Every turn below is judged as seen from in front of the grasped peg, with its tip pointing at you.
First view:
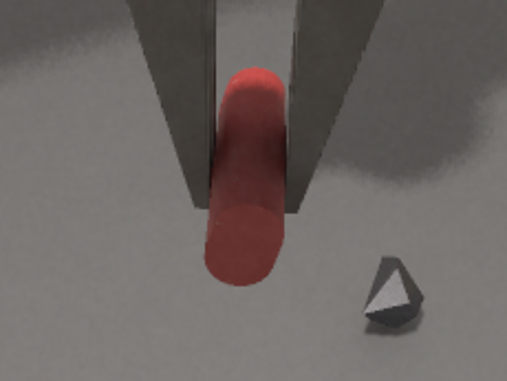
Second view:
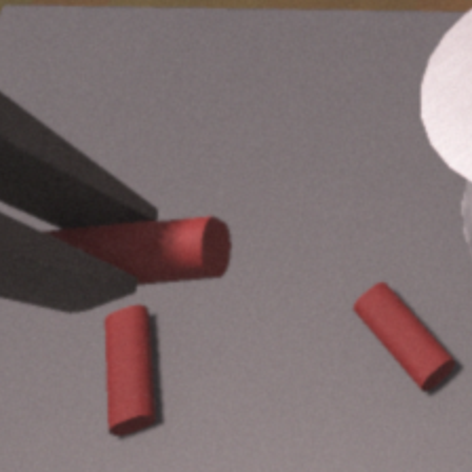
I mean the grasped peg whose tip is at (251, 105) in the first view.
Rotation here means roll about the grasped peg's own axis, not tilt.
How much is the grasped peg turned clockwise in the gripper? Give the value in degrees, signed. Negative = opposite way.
-15
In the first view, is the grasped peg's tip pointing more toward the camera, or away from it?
Away
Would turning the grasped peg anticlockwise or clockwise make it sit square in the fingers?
Clockwise
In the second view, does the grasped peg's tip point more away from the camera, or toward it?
Toward
